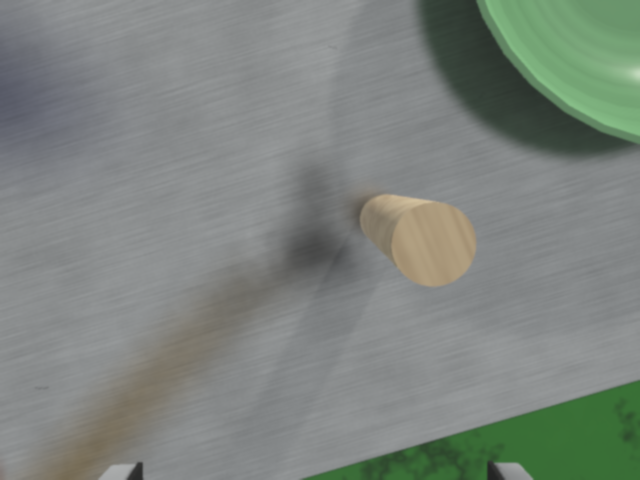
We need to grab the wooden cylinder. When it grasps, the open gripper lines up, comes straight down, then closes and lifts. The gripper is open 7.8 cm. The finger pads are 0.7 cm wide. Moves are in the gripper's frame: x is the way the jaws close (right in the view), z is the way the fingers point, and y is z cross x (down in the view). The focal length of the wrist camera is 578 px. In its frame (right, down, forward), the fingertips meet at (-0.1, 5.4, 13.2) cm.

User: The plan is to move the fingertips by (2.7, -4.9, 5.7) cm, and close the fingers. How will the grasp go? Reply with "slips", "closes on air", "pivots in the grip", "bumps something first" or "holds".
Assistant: holds

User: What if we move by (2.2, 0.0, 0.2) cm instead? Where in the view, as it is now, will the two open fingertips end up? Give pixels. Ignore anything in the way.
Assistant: (242, 470) and (578, 469)

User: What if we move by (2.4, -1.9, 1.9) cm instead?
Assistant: (258, 368) and (561, 367)
